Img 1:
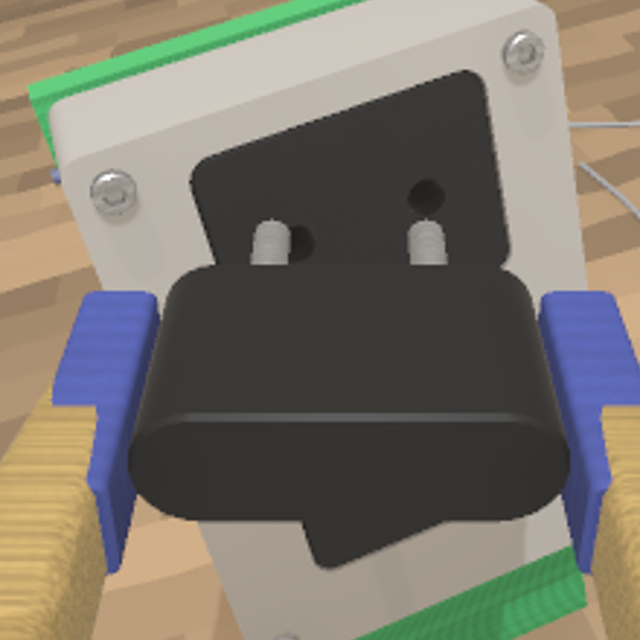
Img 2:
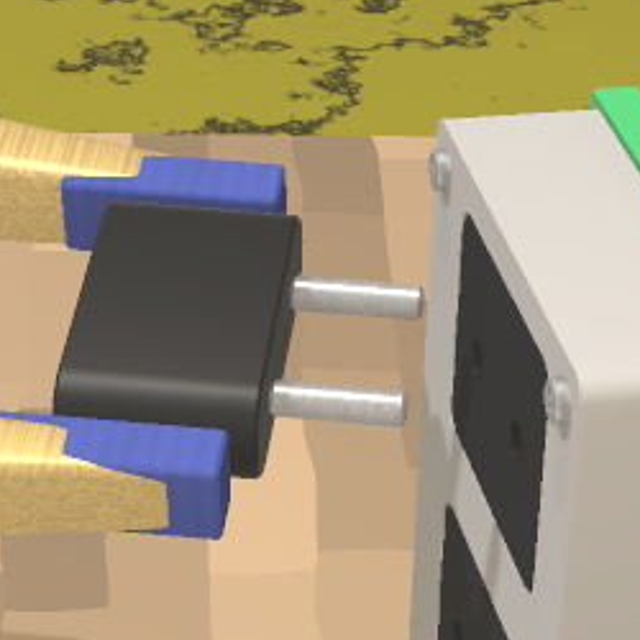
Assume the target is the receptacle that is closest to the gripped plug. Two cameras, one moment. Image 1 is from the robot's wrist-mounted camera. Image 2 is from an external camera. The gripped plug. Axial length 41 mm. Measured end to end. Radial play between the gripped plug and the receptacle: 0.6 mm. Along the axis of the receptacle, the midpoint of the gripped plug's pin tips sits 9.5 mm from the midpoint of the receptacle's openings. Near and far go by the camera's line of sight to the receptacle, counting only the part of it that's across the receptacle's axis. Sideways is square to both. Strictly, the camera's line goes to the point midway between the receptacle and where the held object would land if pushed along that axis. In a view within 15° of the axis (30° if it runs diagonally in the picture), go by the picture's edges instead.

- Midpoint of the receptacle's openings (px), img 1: (362, 220)
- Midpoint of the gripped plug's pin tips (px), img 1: (349, 232)
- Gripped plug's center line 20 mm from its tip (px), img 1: (349, 332)
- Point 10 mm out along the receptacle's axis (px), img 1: (387, 255)
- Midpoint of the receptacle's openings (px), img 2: (496, 399)
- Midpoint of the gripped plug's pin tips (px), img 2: (414, 355)
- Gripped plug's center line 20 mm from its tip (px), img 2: (252, 341)
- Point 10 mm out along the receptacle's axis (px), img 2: (416, 406)
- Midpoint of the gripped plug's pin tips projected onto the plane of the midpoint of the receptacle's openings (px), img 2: (490, 348)
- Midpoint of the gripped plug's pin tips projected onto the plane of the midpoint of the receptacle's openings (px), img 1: (326, 200)
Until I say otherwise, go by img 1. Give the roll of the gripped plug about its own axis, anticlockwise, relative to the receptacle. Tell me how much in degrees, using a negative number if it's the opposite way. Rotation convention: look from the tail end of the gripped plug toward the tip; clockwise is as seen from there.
-12
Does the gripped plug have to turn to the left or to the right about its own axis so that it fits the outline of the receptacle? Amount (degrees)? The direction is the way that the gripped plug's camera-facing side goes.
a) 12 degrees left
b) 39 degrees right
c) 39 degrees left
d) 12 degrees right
a
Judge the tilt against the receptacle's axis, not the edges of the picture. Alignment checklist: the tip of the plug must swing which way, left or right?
left
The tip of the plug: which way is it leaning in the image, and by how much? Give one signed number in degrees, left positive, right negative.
-18°
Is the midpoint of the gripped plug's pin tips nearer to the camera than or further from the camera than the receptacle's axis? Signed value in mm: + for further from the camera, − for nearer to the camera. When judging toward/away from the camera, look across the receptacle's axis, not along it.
-5.9
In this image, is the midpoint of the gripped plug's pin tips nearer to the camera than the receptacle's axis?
Yes
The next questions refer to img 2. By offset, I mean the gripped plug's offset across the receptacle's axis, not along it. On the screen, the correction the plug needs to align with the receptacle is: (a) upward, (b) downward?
(b) downward
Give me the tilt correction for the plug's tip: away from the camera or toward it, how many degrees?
Away from the camera, 16°
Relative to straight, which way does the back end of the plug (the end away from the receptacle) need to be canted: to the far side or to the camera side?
Camera side
